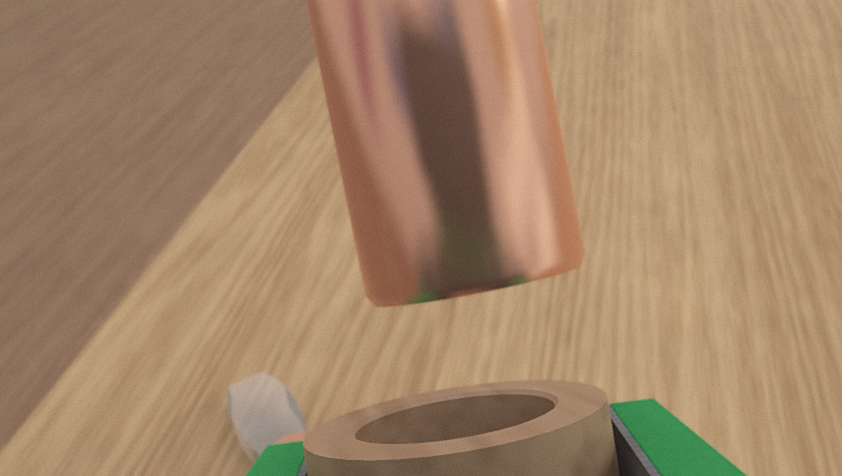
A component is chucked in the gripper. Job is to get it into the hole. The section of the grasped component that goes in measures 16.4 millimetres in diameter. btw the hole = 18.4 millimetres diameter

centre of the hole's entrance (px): (453, 413)
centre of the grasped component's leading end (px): (476, 283)
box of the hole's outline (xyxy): [354, 390, 554, 442]
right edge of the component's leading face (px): (580, 263)
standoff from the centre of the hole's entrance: 12 mm
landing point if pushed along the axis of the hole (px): (502, 444)
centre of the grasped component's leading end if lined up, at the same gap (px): (433, 285)
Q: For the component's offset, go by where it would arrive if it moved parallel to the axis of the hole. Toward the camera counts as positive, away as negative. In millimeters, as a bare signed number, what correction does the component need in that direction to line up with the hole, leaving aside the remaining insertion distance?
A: -13
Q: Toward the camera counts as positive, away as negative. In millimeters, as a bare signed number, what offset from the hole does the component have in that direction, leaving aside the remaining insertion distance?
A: 13
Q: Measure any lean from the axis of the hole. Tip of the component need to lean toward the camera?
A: Yes
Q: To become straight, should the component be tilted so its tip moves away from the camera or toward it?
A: It should be tilted so its tip moves toward the camera.
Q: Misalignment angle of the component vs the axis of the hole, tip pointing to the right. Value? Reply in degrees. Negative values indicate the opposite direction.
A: 2
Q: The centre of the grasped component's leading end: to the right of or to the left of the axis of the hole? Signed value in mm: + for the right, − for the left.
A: 4
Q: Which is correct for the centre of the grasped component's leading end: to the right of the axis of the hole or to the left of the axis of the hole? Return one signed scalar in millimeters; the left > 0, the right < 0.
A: -4
